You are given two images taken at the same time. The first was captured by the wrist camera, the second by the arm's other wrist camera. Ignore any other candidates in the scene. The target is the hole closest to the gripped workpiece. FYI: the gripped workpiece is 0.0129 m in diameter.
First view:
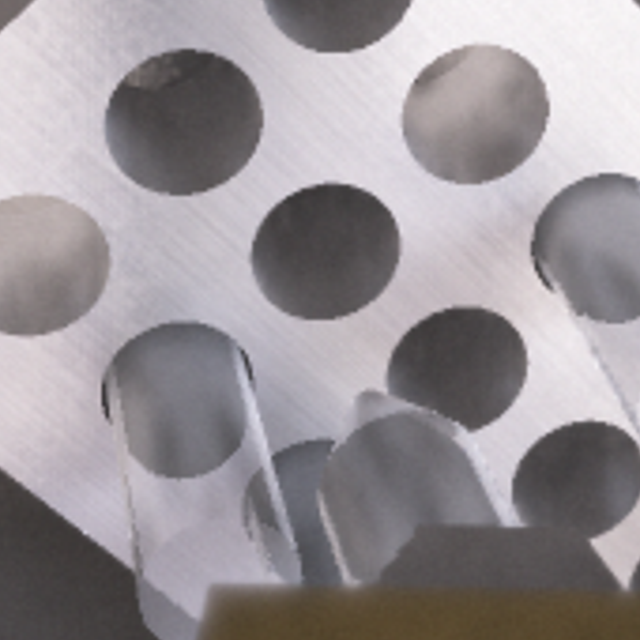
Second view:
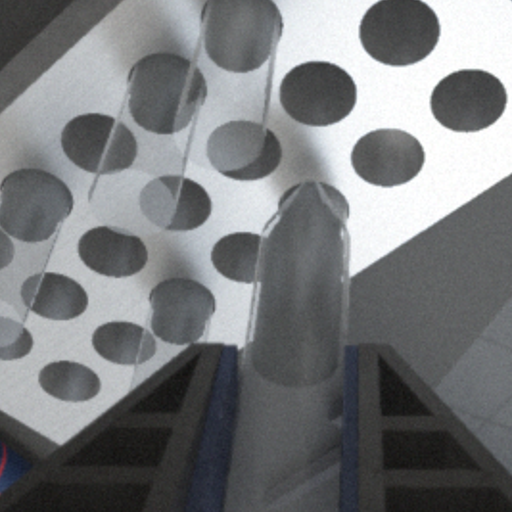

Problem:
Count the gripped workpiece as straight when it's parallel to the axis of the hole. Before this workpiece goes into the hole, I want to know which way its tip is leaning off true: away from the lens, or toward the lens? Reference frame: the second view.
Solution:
Toward the lens
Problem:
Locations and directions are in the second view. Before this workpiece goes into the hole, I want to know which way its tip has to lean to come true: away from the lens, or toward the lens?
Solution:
Away from the lens
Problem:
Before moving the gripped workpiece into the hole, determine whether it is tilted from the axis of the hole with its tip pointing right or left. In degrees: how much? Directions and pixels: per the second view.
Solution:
right, 1.0°
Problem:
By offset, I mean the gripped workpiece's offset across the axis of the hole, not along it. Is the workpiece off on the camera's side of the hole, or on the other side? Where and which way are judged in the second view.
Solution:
the camera's side
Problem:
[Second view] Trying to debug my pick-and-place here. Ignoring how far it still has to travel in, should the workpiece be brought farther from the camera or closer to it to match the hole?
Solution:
Farther
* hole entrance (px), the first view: (326, 252)
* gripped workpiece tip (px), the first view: (368, 407)
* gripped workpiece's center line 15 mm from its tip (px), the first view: (412, 510)
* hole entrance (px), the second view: (318, 94)
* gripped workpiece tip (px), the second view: (310, 188)
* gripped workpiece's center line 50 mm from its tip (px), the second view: (283, 481)
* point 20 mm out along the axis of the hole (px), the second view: (313, 162)
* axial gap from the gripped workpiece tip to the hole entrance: 28.3 mm
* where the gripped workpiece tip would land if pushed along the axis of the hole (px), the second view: (317, 87)
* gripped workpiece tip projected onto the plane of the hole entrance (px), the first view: (311, 254)
